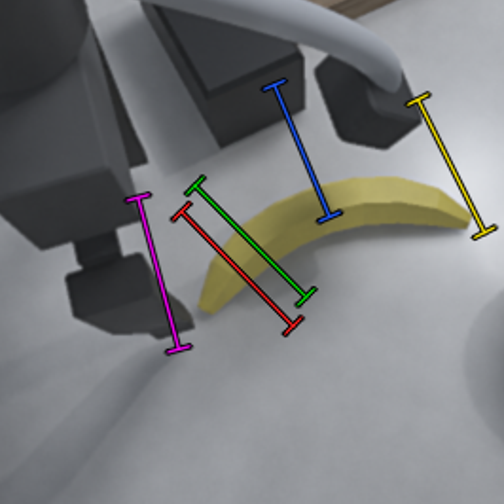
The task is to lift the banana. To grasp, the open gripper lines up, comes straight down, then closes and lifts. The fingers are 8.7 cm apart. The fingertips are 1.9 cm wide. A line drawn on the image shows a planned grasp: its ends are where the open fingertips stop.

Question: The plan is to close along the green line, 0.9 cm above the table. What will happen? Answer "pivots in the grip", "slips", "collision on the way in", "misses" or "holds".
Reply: holds
